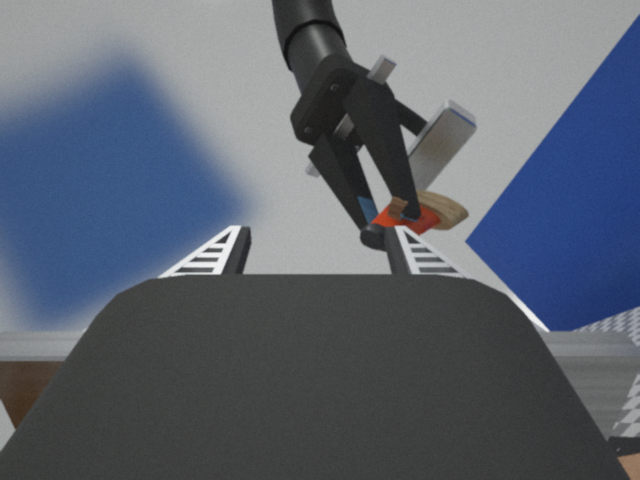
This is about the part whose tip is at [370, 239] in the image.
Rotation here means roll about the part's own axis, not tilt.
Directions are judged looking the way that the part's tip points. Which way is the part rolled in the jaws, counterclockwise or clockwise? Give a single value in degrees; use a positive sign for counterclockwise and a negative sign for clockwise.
-24.2
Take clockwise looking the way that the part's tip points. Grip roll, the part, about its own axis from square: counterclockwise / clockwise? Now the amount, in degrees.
clockwise, 24.2 degrees
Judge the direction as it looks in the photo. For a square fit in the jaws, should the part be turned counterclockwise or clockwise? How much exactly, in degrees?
clockwise, 24.2 degrees
